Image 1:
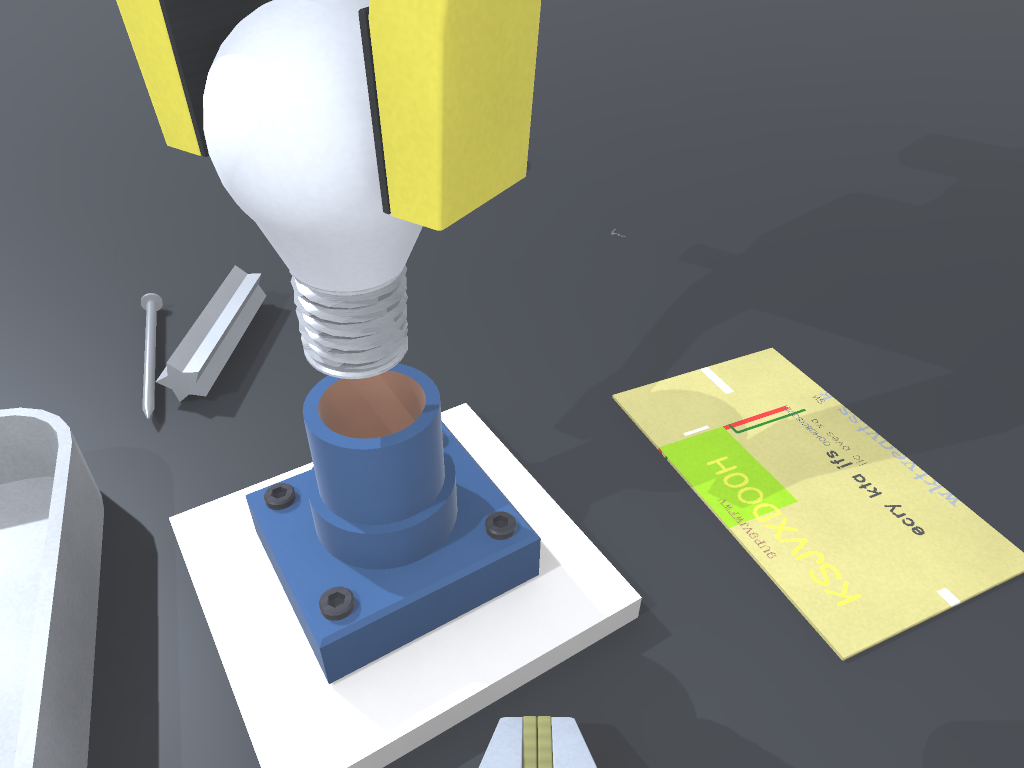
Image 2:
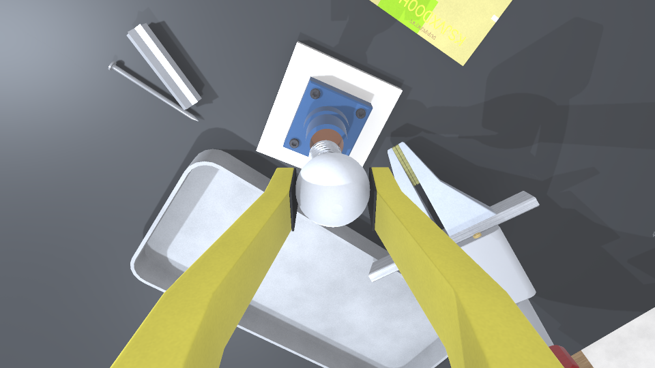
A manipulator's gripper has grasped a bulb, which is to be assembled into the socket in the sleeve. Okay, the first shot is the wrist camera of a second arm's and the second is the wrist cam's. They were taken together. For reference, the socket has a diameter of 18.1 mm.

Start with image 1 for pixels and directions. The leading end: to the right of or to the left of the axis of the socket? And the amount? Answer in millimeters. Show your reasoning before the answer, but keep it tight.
Leading end at [356, 346], socket at [372, 402]
Gap along the axis ≈ 11.8 mm
Pushed straight in, it lands at [364, 403]
Its miss has a component of 7.8 px to the left
Scale that way ≈ 5.98 px/mm
Offset = 7.8 / 5.98 = 1.3 mm
=> left, 1.3 mm

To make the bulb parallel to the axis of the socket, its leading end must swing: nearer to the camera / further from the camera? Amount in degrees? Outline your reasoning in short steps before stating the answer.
If it were straight, the bulb would be seen about 55° from end-on
It's seen about 50° from end-on
Its back end leans 55 - 50 = 5° nearer to the camera, so its leading end points further from the camera
=> nearer, 5°

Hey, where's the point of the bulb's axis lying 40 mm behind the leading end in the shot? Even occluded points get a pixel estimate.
[332, 101]

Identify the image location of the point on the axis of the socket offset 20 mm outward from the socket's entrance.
[358, 302]

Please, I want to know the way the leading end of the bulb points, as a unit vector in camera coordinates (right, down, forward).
[-0.06, 0.73, 0.68]

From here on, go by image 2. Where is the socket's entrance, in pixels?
[326, 144]

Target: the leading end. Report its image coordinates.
[325, 154]

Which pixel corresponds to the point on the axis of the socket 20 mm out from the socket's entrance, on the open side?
[327, 159]

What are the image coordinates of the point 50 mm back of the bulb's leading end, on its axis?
[336, 206]

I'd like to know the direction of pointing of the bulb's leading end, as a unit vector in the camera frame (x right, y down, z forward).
[-0.09, -0.48, 0.87]

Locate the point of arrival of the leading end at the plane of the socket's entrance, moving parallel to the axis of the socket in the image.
[324, 146]
